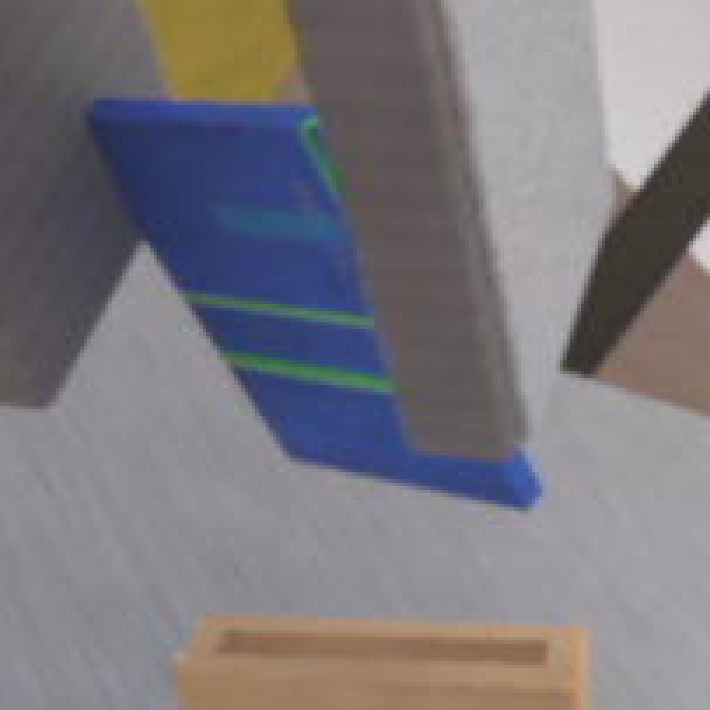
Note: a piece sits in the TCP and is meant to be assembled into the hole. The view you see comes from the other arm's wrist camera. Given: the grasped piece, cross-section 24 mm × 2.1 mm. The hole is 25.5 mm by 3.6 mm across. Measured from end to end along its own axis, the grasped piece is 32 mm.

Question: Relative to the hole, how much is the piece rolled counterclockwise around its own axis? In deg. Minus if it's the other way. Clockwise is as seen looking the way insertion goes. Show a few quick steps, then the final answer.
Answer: Across its leading end, its midline runs from [402, 486] to [418, 466]
Matched to the hole, that would run from [409, 486] to [412, 466]
So it's rolled about 31° clockwise
Answer: -31
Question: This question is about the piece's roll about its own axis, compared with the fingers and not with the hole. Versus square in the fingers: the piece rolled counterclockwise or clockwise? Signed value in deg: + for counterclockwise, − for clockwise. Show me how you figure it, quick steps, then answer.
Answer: Across its leading end, its midline runs from [402, 486] to [418, 466]
Square in the fingers, that would run from [406, 486] to [414, 466]
So it's rolled about 18° clockwise
Answer: -18
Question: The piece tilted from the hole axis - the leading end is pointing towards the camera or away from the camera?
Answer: away
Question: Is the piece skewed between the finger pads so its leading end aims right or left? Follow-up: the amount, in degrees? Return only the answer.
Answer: 15° right
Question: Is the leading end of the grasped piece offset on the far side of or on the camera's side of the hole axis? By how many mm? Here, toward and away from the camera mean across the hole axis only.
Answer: 2.9 mm to the far side
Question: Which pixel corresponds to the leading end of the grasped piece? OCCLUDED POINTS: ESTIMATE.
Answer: [410, 476]
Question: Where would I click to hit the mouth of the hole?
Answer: [381, 647]
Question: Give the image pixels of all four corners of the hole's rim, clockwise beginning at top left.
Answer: [225, 629], [549, 641], [544, 665], [212, 653]
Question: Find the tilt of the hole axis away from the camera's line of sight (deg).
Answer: 60
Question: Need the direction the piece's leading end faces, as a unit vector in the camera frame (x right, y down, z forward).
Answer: [0.34, 0.62, 0.71]
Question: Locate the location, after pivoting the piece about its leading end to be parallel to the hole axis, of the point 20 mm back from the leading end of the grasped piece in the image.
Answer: [391, 207]
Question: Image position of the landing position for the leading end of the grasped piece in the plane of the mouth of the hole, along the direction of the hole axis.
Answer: [421, 625]
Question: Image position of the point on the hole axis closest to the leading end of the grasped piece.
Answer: [368, 495]
